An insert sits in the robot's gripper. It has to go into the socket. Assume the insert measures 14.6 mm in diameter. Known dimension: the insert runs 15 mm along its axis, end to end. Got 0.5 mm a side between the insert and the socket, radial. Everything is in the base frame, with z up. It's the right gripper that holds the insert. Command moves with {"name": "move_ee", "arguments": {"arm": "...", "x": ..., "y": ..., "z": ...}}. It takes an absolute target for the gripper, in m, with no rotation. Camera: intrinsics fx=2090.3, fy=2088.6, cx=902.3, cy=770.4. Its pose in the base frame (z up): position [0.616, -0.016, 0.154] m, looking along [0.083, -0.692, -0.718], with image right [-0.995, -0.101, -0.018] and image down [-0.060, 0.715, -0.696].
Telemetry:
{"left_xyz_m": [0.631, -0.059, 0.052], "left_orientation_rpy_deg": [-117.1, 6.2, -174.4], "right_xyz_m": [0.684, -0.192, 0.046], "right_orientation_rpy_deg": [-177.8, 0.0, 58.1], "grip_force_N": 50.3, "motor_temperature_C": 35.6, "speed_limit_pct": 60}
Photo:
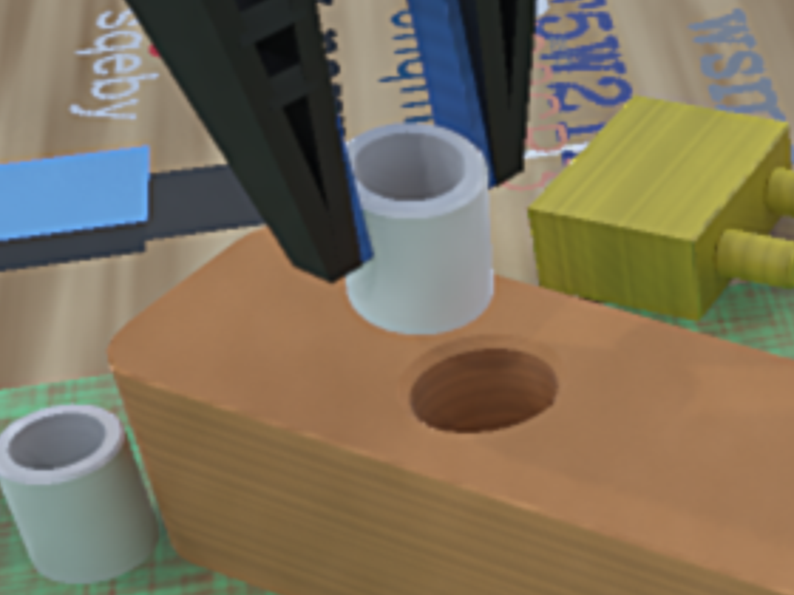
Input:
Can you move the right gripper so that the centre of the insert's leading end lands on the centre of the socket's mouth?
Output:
{"name": "move_ee", "arguments": {"arm": "right", "x": 0.679, "y": -0.191, "z": 0.035}}
